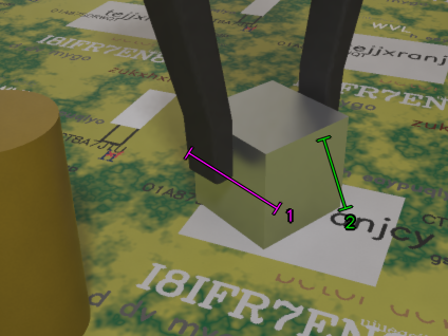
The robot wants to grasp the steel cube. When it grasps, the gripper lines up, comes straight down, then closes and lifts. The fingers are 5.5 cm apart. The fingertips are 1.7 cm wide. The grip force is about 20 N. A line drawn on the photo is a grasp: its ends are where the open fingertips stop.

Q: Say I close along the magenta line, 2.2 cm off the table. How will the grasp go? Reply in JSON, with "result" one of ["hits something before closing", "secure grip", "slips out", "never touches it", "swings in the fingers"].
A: {"result": "secure grip"}
